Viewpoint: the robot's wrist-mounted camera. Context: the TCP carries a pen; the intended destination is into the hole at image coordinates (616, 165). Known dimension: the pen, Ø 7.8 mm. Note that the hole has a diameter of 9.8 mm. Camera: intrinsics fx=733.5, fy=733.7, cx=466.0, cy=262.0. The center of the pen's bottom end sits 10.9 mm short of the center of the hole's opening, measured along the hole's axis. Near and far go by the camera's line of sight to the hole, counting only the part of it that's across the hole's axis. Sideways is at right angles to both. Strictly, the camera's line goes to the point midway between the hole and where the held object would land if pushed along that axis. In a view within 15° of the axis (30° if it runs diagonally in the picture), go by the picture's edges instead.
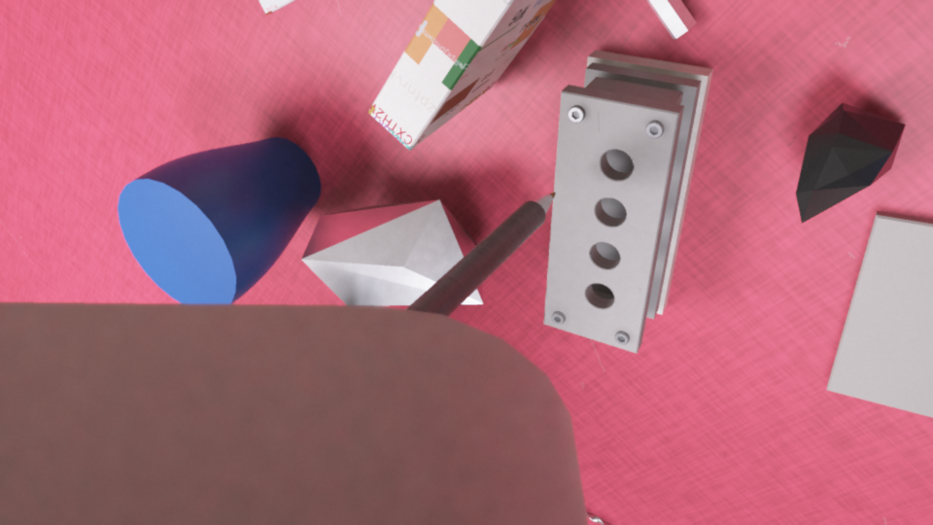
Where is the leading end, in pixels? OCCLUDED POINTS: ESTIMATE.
(554, 193)
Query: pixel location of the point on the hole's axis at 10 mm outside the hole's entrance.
(605, 180)
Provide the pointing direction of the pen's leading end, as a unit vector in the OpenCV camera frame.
[0.50, -0.46, 0.73]
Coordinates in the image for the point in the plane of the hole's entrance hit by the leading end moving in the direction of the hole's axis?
(568, 177)
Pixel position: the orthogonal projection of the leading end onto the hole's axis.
(604, 181)
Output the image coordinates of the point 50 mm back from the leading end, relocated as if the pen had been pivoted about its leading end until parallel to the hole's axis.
(477, 284)
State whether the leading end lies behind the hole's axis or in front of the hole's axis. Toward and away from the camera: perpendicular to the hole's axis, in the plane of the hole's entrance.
Behind
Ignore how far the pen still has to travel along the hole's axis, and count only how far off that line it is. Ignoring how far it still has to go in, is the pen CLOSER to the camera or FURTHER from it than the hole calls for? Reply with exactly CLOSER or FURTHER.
FURTHER
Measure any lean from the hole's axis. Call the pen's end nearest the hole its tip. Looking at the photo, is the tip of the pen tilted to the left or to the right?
To the right.
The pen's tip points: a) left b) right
b
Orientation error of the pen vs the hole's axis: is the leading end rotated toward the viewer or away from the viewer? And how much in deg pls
Away, 1 deg
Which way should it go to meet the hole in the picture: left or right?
Right
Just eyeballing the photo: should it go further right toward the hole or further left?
It should go further right.
